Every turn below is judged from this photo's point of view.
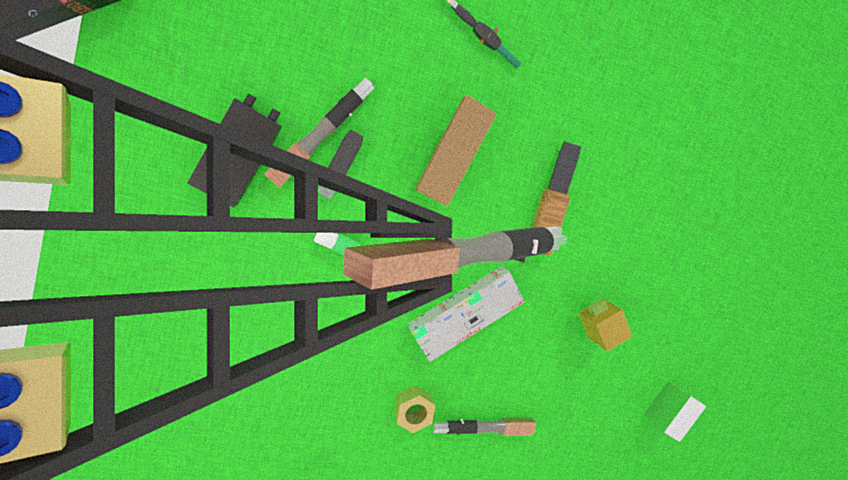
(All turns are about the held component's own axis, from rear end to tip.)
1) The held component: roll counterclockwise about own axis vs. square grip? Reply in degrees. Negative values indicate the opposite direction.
-12

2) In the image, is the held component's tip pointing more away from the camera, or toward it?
away

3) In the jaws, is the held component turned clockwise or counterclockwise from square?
clockwise
